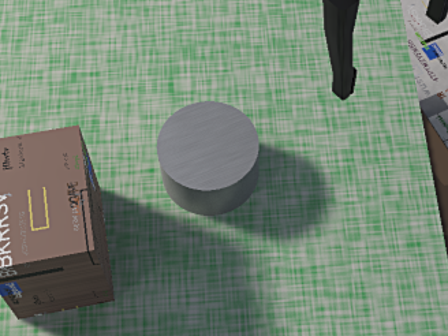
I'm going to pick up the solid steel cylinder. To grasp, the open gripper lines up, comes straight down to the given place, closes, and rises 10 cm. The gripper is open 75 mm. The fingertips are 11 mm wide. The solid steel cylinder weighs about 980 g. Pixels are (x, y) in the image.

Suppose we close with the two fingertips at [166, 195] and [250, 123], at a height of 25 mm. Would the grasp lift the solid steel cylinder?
Yes
